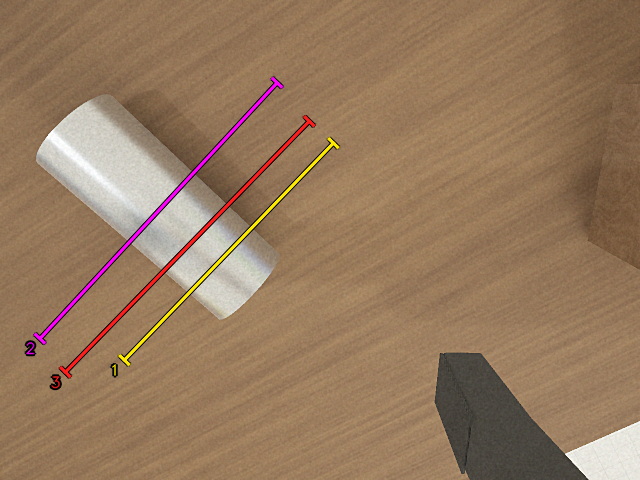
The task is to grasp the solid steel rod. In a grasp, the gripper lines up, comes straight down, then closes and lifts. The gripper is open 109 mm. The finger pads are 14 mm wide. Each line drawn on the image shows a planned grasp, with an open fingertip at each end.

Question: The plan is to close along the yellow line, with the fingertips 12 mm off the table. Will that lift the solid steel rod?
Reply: Yes

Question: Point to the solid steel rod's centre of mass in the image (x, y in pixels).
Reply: [167, 212]
